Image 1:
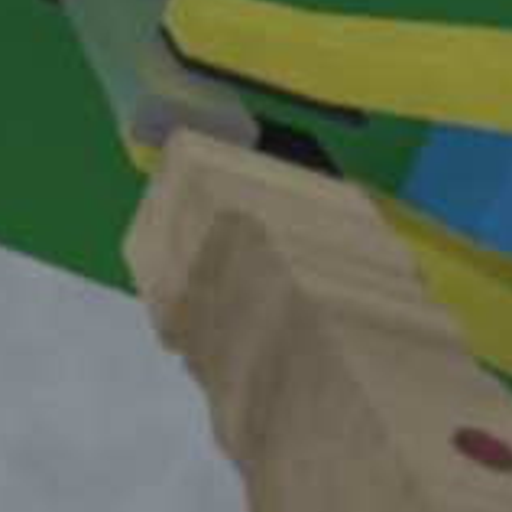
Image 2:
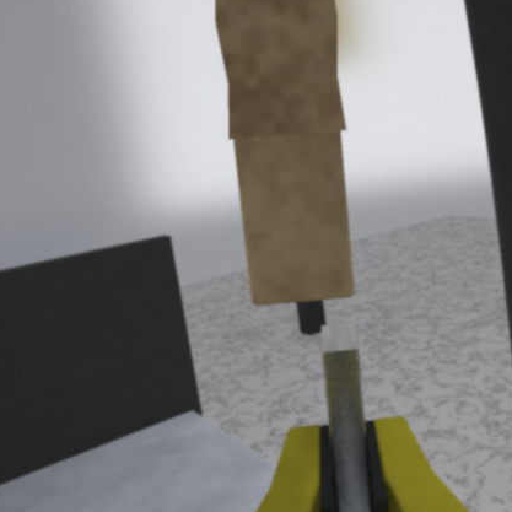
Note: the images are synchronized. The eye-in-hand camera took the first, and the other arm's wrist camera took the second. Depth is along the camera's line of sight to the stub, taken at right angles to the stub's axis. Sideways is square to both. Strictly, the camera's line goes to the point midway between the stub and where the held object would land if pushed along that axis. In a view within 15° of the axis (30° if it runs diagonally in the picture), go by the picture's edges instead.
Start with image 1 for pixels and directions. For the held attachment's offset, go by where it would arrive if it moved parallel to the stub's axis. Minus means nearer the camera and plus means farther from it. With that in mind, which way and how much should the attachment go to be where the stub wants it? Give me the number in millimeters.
-6.8 mm

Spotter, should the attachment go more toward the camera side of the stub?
Yes
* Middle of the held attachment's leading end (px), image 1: (244, 219)
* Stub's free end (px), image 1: (194, 133)
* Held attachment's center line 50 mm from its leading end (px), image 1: (378, 446)
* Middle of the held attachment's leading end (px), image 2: (305, 282)
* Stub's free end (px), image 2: (339, 336)
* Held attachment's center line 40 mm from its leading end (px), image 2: (279, 13)
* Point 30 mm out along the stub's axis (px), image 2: (323, 155)
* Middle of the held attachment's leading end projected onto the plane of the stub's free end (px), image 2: (312, 349)
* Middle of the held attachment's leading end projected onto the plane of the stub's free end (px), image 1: (222, 183)

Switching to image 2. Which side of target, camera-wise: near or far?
Near.

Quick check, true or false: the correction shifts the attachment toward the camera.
False
